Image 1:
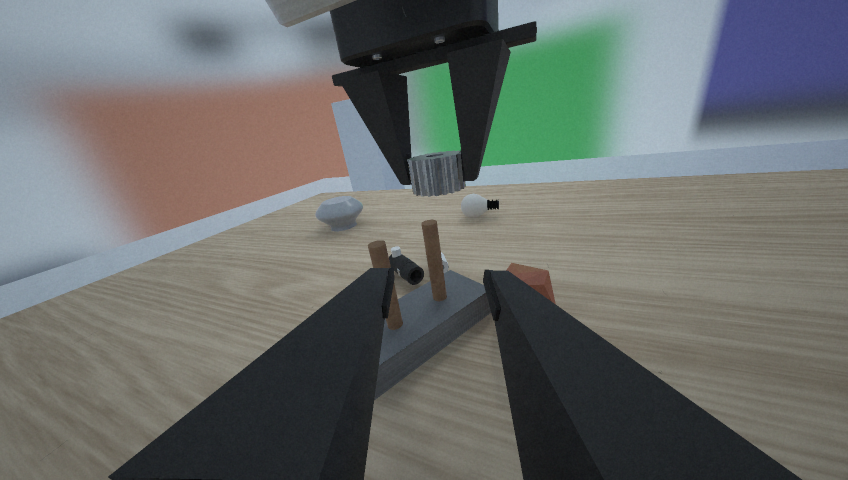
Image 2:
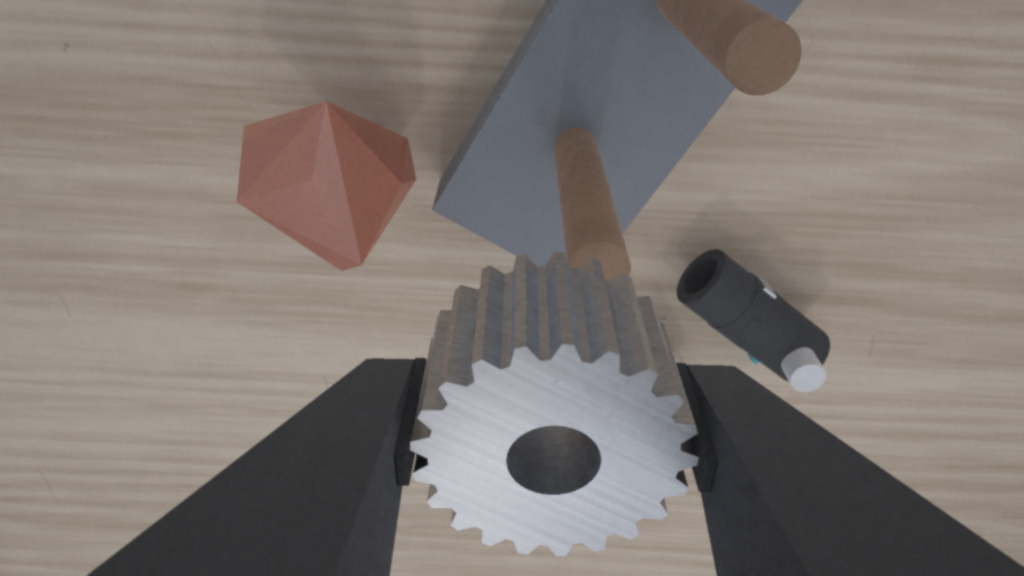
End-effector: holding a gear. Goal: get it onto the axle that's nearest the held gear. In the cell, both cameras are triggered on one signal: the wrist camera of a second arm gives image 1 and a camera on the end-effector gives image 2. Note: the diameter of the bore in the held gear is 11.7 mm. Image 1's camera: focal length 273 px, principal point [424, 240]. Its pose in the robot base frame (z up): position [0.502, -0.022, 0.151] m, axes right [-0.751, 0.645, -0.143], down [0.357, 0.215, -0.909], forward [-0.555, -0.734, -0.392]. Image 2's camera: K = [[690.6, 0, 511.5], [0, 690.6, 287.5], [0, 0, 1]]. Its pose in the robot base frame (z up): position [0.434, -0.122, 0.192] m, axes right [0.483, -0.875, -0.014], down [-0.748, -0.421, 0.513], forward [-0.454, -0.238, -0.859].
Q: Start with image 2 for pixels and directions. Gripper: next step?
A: Shift the gear 9.9 mm to the right and 0.6 mm nearer to the camera. Then slide it straight on.
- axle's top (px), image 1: [429, 222]
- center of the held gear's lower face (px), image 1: [439, 189]
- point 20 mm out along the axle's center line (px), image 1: [425, 194]
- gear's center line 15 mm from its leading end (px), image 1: [436, 166]
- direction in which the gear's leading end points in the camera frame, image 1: [0.14, 0.91, 0.39]
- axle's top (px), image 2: [599, 270]
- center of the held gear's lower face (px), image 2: [548, 355]
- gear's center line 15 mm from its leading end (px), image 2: [551, 424]
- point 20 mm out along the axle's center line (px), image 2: [611, 334]
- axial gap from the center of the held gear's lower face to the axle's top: 22.8 mm
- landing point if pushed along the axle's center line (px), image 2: [544, 279]
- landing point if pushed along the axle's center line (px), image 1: [443, 221]
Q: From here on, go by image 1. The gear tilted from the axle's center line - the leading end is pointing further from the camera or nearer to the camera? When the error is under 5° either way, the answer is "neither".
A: neither
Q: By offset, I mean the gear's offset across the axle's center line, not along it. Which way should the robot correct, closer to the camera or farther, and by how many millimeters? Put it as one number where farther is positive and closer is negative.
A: +1.5 mm
